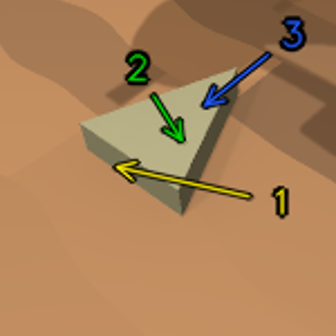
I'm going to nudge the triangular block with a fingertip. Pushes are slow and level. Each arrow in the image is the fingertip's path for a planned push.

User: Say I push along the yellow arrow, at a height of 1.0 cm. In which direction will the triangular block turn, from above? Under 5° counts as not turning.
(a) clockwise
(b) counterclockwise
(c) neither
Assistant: a

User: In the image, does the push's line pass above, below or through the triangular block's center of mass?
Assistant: Below it

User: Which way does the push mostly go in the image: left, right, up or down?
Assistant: left

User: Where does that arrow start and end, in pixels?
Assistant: From [249, 196] to [117, 167]
